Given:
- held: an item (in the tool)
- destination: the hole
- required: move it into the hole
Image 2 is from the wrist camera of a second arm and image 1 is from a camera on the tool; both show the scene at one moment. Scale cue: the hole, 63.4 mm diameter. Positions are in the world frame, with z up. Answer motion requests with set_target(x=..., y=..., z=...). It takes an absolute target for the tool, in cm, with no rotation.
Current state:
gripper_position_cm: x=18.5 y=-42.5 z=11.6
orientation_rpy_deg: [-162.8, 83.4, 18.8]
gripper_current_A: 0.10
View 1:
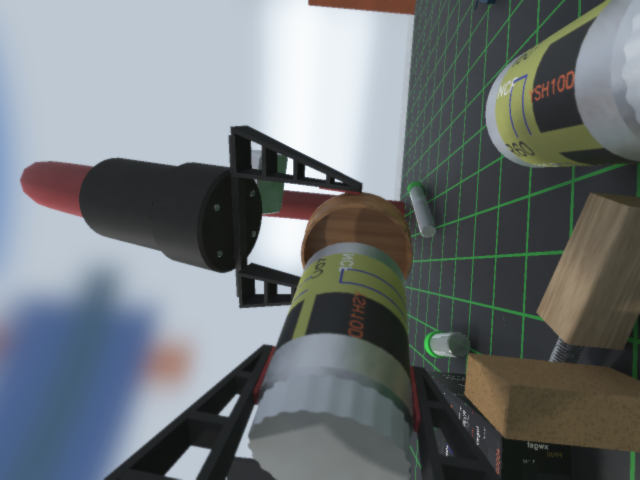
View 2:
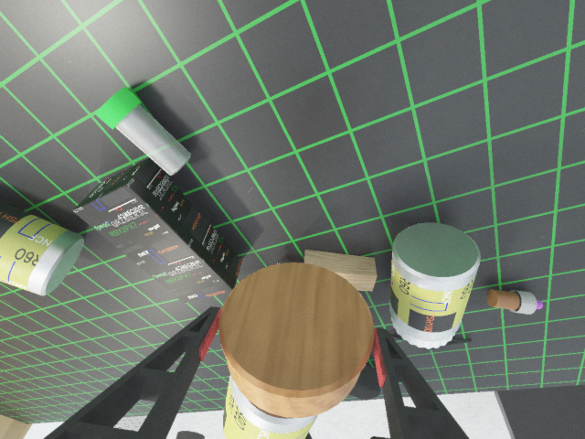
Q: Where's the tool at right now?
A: x=18.5 y=-42.5 z=11.6
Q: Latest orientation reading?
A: [-162.8, 83.4, 18.8]
